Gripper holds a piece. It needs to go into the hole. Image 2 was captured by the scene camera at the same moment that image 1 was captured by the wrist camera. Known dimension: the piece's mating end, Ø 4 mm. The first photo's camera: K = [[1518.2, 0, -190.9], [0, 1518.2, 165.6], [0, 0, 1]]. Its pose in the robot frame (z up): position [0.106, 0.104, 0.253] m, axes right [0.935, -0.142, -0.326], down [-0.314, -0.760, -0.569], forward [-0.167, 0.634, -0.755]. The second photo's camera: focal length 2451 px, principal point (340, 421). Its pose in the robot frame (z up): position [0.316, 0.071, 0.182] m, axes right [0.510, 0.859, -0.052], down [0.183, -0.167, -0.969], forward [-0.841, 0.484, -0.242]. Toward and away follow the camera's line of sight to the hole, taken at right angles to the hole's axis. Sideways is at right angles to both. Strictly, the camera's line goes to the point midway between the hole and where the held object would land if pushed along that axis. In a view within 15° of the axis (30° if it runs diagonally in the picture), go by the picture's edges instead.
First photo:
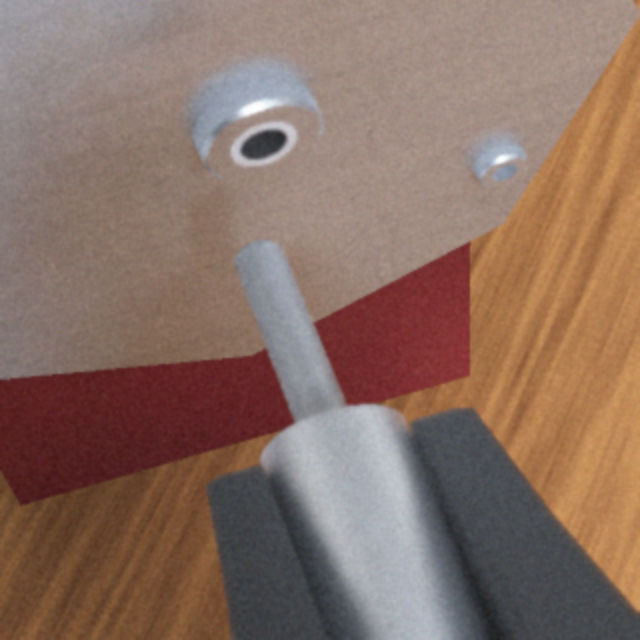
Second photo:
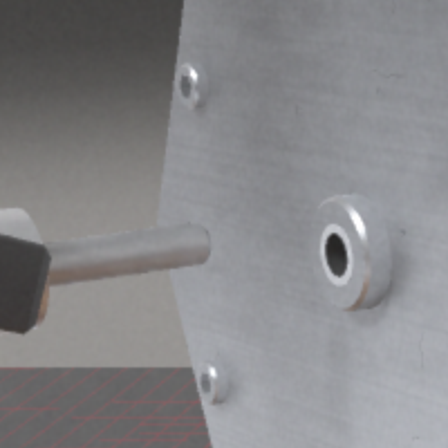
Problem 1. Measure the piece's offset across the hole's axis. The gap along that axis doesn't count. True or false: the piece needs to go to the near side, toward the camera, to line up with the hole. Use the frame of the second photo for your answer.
True

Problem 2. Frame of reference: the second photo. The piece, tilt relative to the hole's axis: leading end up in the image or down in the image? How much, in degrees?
0 degrees

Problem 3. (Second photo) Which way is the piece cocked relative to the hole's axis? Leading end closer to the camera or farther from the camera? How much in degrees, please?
closer, 1 degree

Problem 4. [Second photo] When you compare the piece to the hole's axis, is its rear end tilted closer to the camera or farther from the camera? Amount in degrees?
farther, 1 degree
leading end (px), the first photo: (255, 250)
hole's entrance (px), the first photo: (263, 144)
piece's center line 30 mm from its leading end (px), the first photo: (393, 595)
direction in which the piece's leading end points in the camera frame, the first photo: [-0.13, -0.76, 0.63]
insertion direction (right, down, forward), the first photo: [-0.14, -0.76, 0.63]
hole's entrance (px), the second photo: (336, 255)
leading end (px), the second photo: (204, 242)
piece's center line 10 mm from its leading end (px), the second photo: (105, 256)
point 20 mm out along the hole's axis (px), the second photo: (144, 285)
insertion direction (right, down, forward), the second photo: [0.86, -0.17, 0.48]
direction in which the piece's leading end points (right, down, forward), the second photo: [0.86, -0.17, 0.48]
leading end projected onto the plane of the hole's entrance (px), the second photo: (312, 226)
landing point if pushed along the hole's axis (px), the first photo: (212, 145)

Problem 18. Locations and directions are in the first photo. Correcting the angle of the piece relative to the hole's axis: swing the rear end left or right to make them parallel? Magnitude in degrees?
right, 1 degree
